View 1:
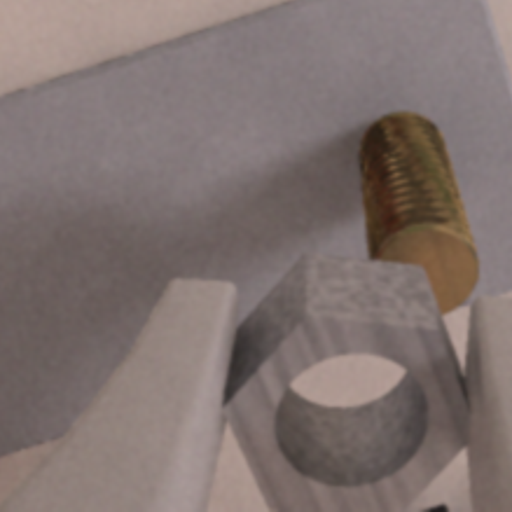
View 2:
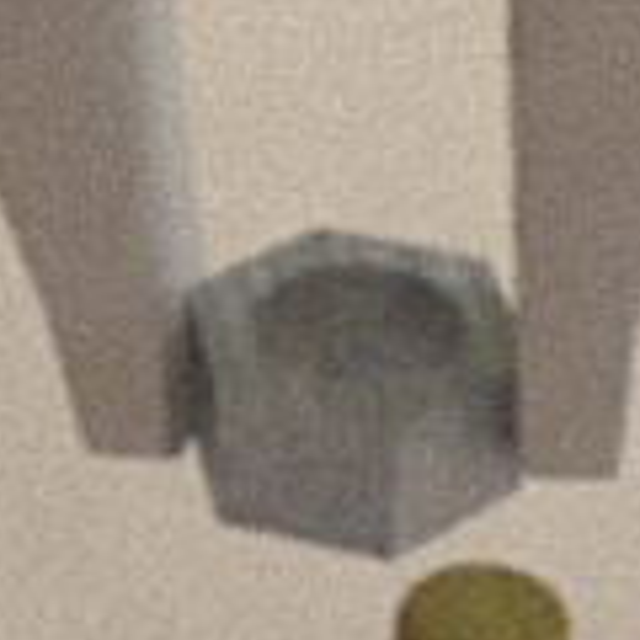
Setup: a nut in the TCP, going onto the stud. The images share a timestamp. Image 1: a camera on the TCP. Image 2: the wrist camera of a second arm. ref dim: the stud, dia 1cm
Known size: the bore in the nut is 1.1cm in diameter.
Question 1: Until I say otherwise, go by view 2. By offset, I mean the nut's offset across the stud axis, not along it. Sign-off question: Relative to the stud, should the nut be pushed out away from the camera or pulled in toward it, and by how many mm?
In toward the camera, 0.9 mm
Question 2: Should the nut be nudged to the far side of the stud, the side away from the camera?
No
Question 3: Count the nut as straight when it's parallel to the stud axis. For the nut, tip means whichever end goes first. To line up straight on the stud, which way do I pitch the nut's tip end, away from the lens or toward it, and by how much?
Away from the lens, 2°
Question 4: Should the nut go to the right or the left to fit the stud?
It should go to the right.
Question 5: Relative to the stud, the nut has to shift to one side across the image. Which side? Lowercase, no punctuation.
right
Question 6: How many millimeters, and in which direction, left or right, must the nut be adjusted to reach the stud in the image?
7.5 mm, right
